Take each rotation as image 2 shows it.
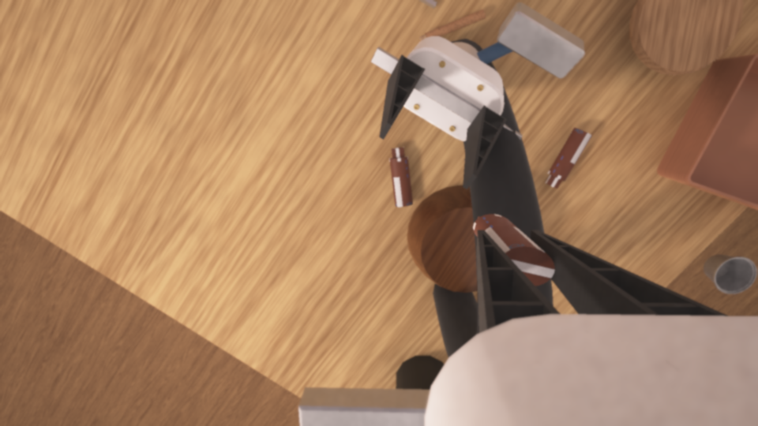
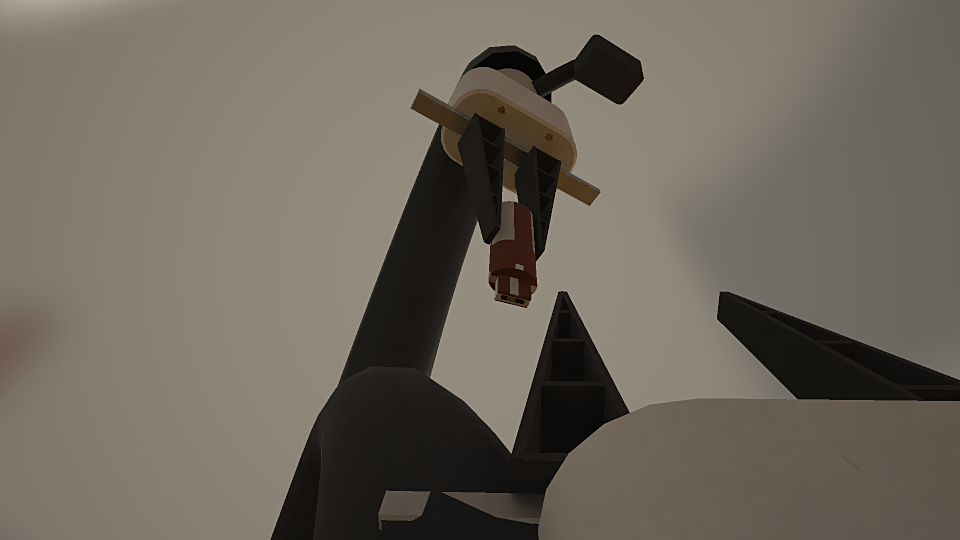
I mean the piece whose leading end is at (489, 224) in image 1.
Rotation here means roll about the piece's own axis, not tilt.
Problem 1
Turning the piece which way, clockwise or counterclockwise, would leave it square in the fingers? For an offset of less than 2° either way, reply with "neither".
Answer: Clockwise

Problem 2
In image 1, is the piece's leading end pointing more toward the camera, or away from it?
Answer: Away

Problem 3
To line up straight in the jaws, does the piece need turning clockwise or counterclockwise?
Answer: Clockwise
